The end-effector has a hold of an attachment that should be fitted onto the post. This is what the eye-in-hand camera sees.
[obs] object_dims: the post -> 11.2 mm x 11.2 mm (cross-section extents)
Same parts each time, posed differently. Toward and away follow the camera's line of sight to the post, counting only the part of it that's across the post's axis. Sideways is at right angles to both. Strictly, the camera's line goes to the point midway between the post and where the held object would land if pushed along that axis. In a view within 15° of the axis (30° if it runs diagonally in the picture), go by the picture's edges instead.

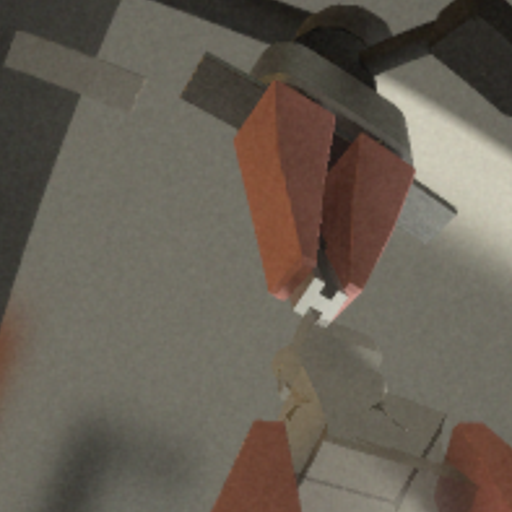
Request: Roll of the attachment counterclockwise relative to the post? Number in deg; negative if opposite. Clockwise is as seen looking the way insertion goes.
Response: 10
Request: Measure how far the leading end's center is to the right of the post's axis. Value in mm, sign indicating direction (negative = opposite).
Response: -4.0
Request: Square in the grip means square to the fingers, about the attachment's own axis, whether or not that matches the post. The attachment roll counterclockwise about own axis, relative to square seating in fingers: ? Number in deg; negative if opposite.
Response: -17
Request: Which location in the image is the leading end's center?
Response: [324, 357]
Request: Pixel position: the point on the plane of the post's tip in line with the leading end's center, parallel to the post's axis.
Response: [306, 307]

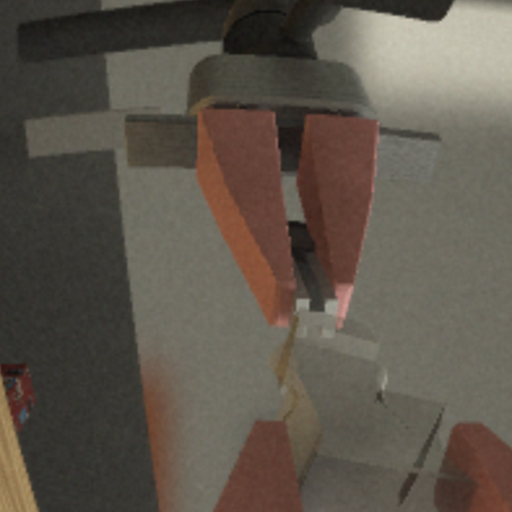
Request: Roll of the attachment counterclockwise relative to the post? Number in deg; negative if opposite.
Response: -13
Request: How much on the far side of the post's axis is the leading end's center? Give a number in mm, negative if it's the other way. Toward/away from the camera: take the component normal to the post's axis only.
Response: -2.8
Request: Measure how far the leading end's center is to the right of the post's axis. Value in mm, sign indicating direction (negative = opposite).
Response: -0.9
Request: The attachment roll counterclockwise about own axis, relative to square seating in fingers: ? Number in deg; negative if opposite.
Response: -13
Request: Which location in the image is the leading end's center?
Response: [322, 349]
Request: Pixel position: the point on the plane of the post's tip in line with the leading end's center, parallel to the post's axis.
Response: [309, 311]

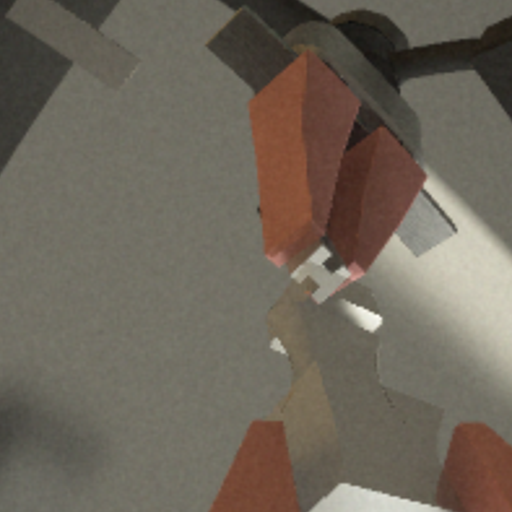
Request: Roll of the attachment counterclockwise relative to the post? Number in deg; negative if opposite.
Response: 16
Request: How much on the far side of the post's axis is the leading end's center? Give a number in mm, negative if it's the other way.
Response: -2.5
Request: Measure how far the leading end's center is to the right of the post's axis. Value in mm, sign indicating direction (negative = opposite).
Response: -3.2
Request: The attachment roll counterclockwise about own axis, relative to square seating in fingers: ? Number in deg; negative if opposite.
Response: -25
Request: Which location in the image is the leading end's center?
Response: [318, 303]
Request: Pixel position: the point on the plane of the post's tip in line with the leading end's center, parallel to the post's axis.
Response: [305, 271]

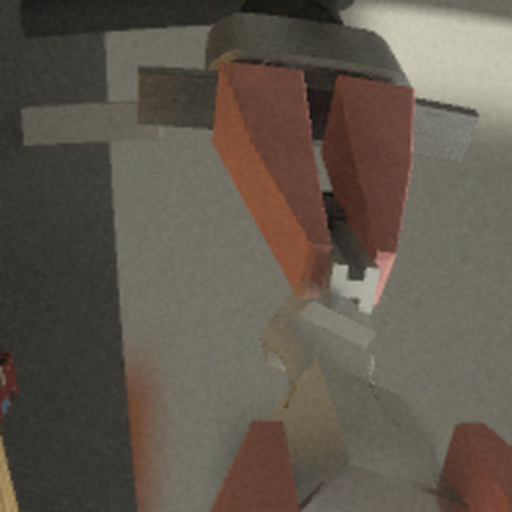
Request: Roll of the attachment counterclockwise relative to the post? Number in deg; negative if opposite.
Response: -25
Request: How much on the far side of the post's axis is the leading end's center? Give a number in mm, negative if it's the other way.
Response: 1.5
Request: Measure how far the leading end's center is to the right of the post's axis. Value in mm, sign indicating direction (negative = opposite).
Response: -11.8
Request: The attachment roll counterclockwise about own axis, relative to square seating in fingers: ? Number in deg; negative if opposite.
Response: -28
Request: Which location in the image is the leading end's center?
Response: [312, 322]
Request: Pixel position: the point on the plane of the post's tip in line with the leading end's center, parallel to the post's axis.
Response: [309, 314]

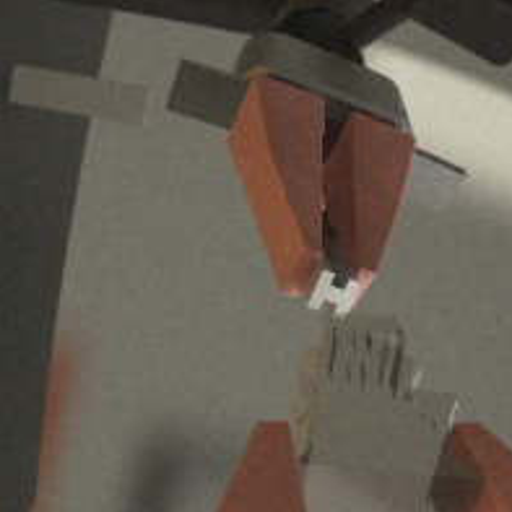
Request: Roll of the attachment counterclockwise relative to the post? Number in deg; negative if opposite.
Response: 17
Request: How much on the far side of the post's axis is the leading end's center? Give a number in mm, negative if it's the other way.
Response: 3.3
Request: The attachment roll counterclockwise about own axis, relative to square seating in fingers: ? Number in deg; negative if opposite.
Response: 0
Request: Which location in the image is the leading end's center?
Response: [357, 348]
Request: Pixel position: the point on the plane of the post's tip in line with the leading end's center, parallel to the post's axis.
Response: [337, 305]
